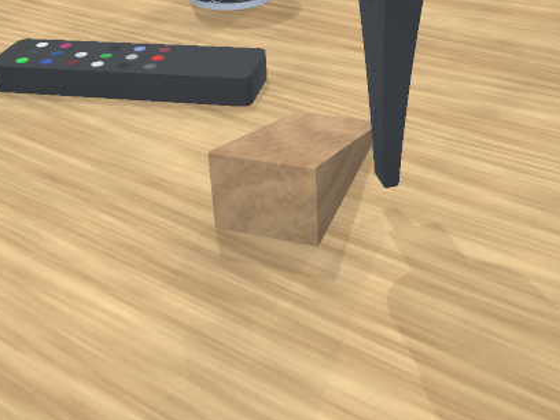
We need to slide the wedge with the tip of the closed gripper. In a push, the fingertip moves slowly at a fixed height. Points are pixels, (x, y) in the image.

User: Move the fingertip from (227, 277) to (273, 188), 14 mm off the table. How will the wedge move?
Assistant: It slides along with almost no turn.
